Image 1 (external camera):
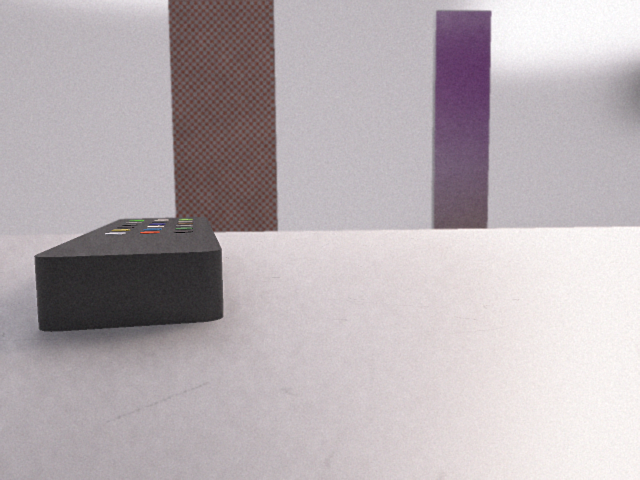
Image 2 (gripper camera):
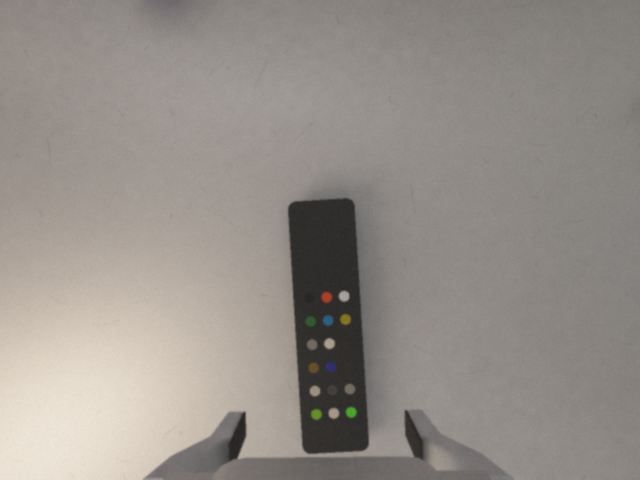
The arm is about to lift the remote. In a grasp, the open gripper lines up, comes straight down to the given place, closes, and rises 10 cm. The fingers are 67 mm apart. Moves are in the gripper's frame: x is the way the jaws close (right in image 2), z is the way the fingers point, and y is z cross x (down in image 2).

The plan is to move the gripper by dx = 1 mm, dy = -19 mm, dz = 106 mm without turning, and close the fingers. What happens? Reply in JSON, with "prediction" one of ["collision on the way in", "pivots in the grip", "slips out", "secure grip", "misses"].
{"prediction": "secure grip"}

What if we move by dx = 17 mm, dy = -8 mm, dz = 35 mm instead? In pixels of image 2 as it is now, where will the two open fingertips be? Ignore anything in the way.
(292, 376) and (423, 375)

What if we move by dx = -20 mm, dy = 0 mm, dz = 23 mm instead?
(215, 401) and (353, 400)

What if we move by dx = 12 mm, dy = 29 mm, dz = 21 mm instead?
(281, 464) and (422, 463)

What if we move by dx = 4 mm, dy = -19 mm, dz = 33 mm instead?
(265, 356) and (397, 355)

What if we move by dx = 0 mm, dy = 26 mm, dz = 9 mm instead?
(250, 473) and (400, 472)

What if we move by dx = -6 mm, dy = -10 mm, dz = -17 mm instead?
(220, 418) and (396, 417)

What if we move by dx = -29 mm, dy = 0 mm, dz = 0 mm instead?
(178, 424) and (336, 422)

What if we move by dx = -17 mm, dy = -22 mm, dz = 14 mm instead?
(215, 361) and (361, 359)
